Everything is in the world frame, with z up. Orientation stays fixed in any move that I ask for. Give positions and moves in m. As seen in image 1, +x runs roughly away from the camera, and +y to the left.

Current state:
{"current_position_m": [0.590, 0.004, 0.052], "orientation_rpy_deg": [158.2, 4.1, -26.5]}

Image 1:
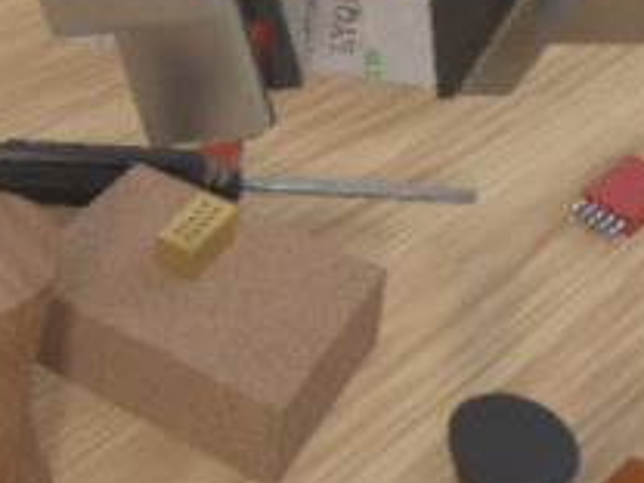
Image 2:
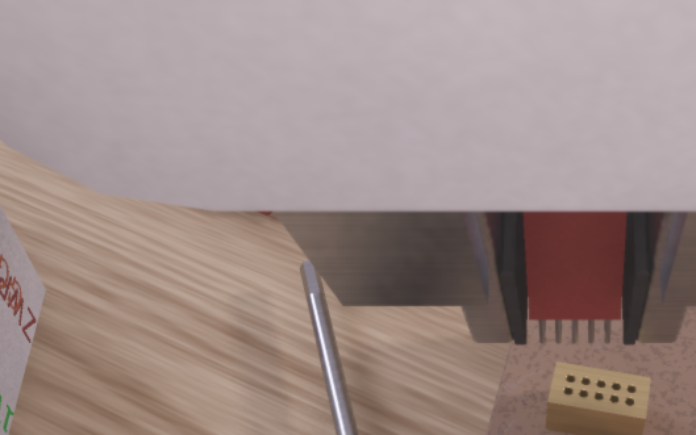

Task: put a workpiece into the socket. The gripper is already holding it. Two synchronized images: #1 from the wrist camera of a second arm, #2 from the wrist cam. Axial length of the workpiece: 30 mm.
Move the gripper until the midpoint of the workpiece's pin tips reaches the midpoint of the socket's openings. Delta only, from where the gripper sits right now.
[-0.003, 0.005, -0.010]

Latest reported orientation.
[158.2, 4.1, -26.5]

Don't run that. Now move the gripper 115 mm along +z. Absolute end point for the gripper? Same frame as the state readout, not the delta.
[0.590, 0.004, 0.167]
